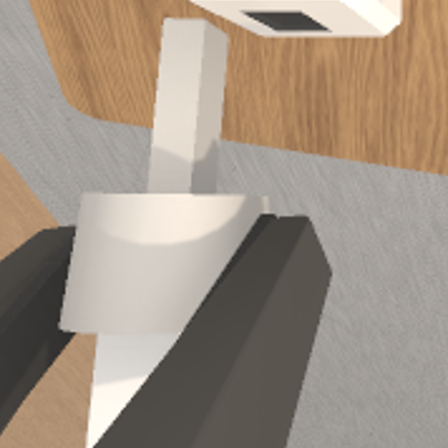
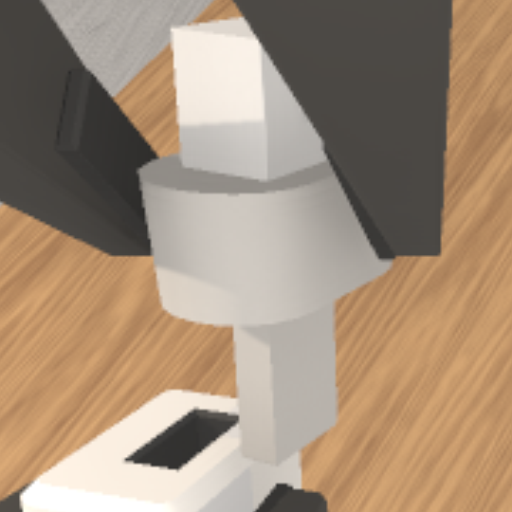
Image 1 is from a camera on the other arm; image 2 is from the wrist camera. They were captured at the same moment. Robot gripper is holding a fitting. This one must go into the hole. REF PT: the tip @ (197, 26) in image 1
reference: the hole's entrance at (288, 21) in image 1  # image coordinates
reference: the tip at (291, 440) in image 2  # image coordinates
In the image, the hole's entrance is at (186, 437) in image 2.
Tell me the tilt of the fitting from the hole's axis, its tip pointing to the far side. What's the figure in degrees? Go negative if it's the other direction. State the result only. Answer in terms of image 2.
0

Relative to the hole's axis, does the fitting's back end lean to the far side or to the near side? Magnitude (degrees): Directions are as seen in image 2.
0°

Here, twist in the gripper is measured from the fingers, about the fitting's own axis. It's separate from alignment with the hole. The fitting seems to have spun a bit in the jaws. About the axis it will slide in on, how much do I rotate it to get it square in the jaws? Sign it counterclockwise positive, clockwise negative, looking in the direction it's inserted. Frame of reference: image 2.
21°

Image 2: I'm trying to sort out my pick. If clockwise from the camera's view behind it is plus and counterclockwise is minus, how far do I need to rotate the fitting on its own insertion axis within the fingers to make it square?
-21°

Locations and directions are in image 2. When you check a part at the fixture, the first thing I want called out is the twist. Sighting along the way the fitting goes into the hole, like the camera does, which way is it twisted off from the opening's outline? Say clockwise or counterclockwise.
clockwise
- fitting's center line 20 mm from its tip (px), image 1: (183, 188)
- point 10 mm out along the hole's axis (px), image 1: (283, 102)
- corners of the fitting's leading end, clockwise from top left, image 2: (244, 457), (304, 417), (335, 425), (277, 466)
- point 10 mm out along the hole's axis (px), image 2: (179, 361)
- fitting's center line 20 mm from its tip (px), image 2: (283, 285)
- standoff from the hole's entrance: 0.1 mm
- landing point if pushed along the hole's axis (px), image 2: (291, 441)
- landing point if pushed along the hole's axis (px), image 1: (197, 25)
